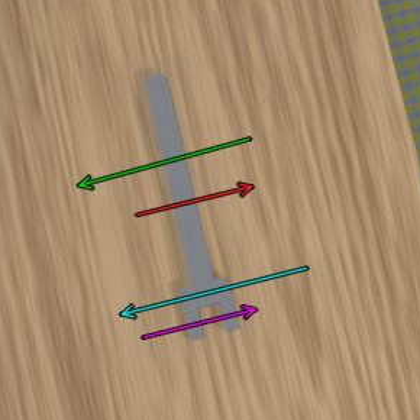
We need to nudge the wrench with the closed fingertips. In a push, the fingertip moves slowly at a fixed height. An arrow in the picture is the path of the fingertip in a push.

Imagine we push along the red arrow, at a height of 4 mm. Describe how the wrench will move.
It slides, and turns clockwise by about 35° (seen from above).

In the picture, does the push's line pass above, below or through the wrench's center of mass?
Above it

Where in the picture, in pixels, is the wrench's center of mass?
(187, 215)

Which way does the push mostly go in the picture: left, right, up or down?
right

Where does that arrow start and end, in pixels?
From (136, 215) to (251, 186)
